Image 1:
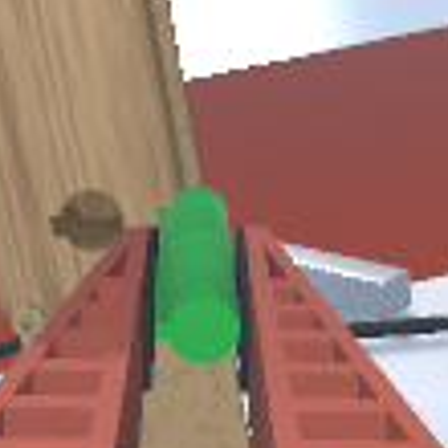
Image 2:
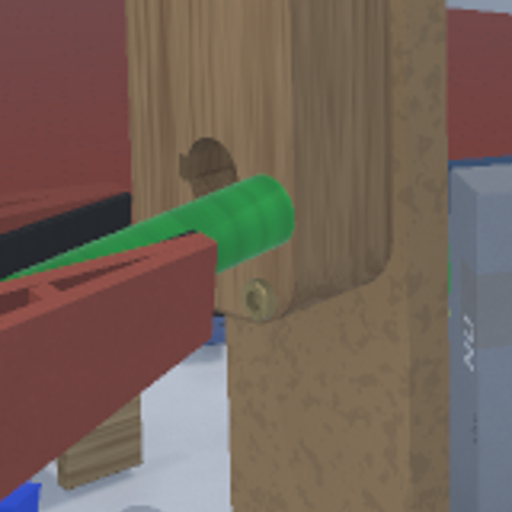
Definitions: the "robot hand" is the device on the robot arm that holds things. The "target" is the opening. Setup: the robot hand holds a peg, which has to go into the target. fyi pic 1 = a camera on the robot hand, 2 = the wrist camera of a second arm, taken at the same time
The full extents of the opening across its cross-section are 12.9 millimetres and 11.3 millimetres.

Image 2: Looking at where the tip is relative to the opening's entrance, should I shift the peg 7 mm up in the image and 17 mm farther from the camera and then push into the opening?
No. Tilt the peg's back end 4 deg up in the image, pivoting on its tip. Twist it 10 deg counterclockwise, as seen from its back end. Then make that move, and push it straight in.
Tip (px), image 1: (197, 214)
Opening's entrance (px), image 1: (91, 221)
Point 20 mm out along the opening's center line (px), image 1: (79, 263)
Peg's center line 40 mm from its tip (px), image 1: (203, 330)
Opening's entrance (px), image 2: (212, 175)
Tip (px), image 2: (268, 209)
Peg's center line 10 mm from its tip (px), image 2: (214, 233)
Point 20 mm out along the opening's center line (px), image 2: (102, 207)
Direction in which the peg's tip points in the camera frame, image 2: [0.67, -0.19, 0.71]
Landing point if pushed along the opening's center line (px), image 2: (302, 198)
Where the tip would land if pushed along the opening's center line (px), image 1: (197, 202)
